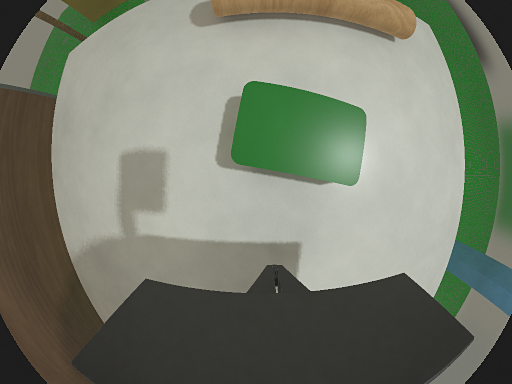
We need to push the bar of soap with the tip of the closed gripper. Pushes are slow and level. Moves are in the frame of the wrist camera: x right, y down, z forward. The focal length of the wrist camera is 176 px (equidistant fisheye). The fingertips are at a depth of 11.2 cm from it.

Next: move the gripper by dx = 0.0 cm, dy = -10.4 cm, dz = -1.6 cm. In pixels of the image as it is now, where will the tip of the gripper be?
(276, 105)

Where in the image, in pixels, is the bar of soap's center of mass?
(301, 134)

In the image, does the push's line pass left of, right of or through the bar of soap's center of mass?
Left of it

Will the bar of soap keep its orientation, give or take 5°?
No
